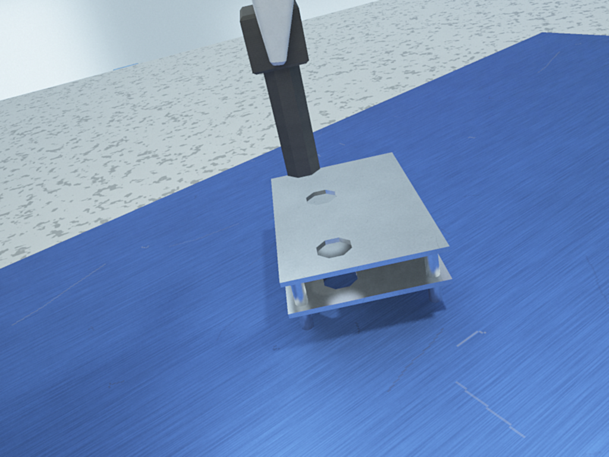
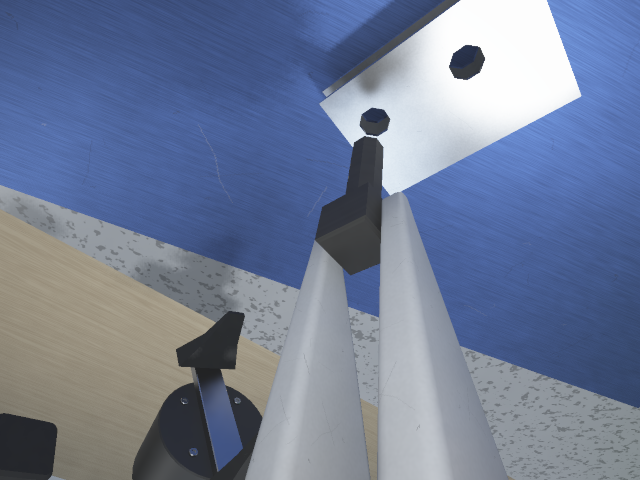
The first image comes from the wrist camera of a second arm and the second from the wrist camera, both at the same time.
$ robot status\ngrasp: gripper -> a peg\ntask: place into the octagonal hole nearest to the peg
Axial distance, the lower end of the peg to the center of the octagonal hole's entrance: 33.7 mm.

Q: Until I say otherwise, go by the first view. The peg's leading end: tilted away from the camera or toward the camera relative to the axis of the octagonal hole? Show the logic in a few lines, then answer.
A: If it were straight, the peg would be seen about 67° from end-on
It's seen about 64° from end-on
Its rear end leans 67 - 64 = 3° toward the camera, so its leading end points away from the camera
So: Away

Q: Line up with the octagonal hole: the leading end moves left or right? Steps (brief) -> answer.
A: Leading end at (303, 169), octagonal hole at (334, 247)
Gap along the axis ≈ 33.7 mm
Pushed straight in, it lands at (321, 250)
Its miss has a component of 13.2 px left
Scale that way ≈ 2.66 px/mm
Offset = 13.2 / 2.66 = 5.0 mm
So: Right
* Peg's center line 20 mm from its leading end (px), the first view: (291, 115)
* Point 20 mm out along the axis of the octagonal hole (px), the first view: (324, 201)
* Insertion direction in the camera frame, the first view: [0.20, 0.85, 0.49]
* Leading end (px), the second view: (367, 150)
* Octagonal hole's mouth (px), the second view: (374, 122)
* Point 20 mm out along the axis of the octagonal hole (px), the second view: (374, 143)
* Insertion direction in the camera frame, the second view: [0.10, -0.66, 0.75]
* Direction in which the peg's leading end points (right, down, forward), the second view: [0.13, -0.67, 0.73]
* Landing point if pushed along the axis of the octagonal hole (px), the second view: (369, 113)

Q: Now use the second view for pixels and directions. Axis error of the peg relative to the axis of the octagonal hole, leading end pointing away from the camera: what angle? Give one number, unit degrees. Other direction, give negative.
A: -1

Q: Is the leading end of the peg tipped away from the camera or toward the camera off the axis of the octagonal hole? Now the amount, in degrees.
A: 1° toward

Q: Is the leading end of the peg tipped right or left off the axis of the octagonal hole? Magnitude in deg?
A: 2° right

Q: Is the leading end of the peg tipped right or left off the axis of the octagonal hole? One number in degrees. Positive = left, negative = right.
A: -2

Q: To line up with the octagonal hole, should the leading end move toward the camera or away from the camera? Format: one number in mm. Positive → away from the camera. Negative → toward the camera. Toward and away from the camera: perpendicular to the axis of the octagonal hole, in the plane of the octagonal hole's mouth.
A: 4.2
